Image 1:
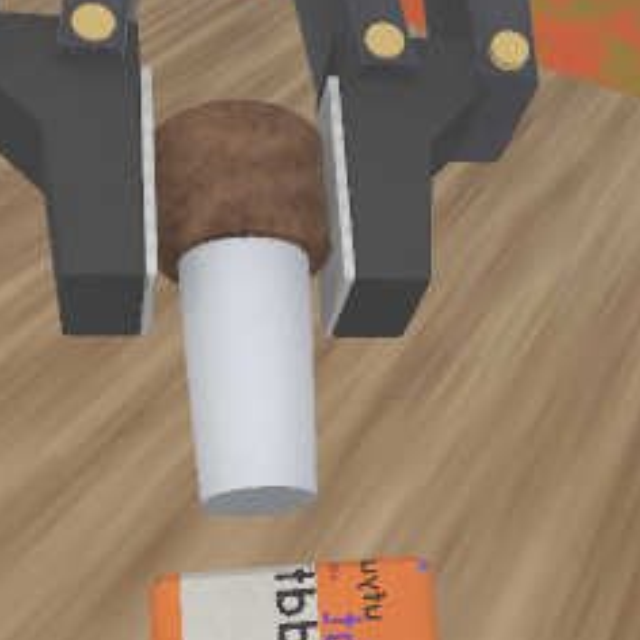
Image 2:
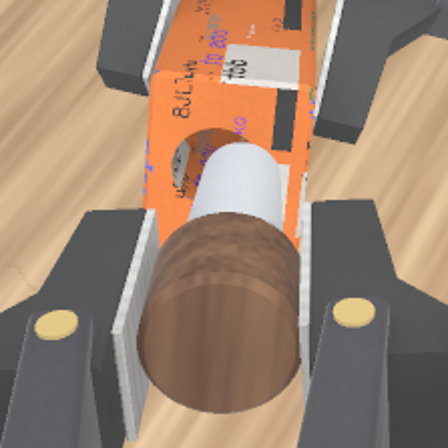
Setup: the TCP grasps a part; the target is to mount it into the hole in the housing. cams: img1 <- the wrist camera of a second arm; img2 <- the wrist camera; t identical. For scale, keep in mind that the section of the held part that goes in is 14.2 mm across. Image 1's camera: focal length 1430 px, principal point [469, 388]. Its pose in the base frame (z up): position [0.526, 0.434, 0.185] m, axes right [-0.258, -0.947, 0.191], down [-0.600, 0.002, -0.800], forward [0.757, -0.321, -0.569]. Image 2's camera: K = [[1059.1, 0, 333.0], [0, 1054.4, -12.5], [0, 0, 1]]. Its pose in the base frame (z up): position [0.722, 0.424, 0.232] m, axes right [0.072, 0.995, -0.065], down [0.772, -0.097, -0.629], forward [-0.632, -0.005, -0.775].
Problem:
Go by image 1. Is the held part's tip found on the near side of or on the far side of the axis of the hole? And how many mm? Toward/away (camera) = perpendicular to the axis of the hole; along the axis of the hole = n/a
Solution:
4 mm to the near side

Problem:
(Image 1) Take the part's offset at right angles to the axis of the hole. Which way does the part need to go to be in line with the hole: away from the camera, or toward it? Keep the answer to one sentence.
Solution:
It needs to go away from the camera.

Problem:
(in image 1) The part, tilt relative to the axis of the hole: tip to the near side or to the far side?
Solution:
far side

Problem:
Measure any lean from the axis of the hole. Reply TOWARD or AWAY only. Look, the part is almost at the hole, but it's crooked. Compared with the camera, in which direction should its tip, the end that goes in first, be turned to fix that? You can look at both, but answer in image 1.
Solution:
TOWARD

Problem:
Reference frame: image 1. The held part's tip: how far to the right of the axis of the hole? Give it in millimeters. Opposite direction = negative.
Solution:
-5

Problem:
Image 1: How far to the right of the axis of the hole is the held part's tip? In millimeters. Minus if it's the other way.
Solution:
-5

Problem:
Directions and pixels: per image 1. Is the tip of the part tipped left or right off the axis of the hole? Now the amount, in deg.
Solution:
0 deg
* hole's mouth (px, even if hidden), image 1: [309, 599]
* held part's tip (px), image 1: [259, 502]
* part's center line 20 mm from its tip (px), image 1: [248, 327]
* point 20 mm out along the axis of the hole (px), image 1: [297, 424]
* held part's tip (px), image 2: [241, 177]
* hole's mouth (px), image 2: [216, 168]
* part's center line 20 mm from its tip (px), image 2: [233, 244]
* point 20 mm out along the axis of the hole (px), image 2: [204, 233]
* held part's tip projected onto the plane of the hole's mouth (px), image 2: [245, 147]
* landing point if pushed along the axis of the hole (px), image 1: [264, 594]
